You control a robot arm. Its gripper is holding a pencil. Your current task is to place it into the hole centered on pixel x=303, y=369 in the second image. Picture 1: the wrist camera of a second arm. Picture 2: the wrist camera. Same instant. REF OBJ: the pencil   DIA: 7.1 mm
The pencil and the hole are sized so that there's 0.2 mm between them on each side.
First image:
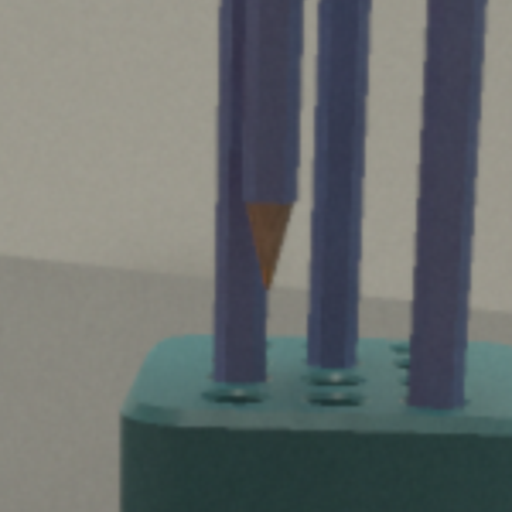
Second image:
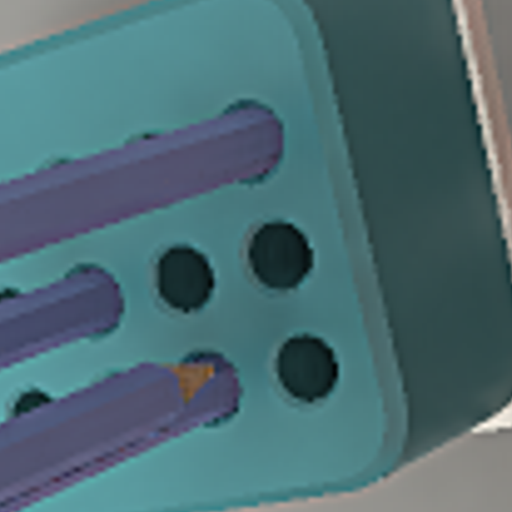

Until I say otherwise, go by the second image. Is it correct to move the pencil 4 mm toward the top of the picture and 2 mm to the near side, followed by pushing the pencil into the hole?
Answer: Not yet. That move goes the wrong way. Shift the pencil 4 mm toward the bottom of the picture and 2 mm to the near side. Then slide it straight in.
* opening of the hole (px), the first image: [235, 396]
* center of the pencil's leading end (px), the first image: [267, 289]
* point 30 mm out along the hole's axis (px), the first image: [240, 157]
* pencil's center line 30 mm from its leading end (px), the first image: [274, 44]
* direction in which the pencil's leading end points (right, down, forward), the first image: [-0.01, 0.96, 0.27]
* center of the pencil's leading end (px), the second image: [211, 369]
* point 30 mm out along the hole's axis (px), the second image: [156, 438]
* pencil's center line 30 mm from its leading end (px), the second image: [51, 440]
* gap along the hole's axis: 13 mm
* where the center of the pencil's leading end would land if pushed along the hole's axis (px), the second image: [275, 341]
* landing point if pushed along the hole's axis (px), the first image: [264, 393]
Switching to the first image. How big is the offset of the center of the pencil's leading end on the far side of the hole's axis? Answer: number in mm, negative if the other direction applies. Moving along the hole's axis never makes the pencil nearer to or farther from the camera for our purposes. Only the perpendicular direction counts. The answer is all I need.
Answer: 2
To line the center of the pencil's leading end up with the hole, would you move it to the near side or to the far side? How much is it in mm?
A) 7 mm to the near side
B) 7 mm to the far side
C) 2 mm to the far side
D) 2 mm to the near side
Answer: D
